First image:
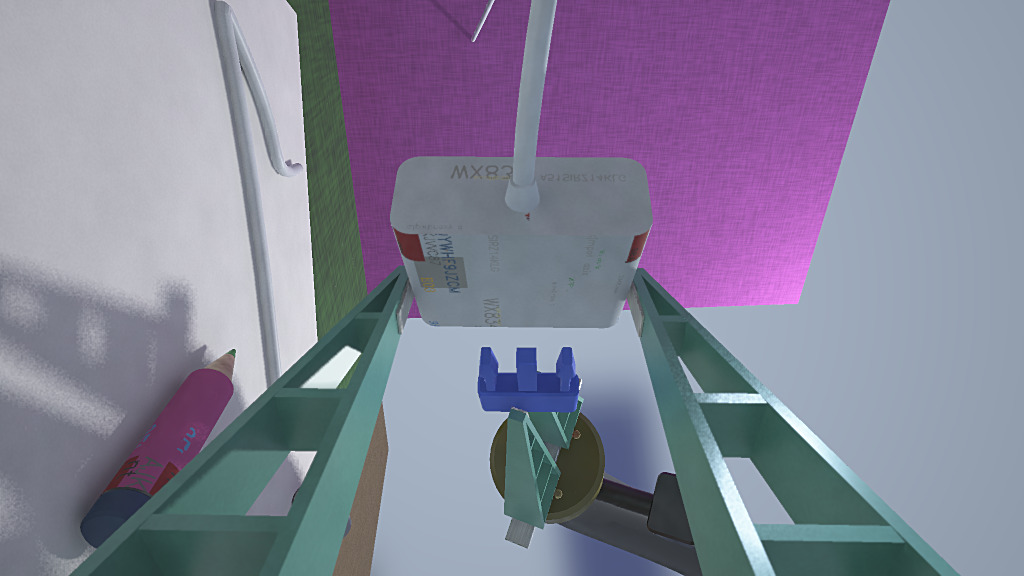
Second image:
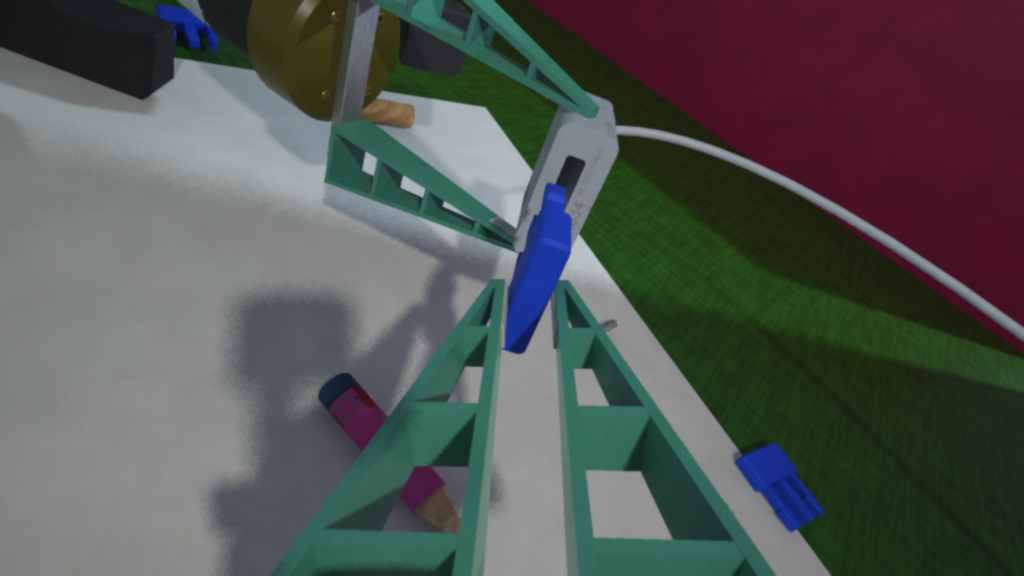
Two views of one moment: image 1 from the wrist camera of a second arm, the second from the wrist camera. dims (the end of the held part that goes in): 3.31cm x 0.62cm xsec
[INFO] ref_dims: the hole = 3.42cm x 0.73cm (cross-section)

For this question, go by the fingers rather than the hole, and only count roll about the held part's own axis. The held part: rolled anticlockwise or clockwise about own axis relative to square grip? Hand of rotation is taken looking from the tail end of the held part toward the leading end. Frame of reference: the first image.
Clockwise
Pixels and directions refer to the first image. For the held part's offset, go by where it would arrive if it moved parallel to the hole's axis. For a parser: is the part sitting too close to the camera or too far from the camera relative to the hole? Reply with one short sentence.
It is too close to the camera.
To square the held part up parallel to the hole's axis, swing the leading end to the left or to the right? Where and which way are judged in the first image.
Right
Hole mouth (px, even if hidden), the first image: [521, 296]
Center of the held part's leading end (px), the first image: [526, 355]
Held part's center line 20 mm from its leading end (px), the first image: [527, 378]
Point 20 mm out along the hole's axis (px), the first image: [520, 328]
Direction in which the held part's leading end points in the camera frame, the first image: [-0.05, -0.51, -0.86]
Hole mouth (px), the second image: [559, 198]
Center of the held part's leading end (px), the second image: [540, 225]
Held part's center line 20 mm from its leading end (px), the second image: [536, 255]
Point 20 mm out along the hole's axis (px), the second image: [556, 224]
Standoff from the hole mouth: 27.7 mm
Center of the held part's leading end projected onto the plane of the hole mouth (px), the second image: [545, 188]
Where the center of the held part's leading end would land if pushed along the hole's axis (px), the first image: [527, 315]
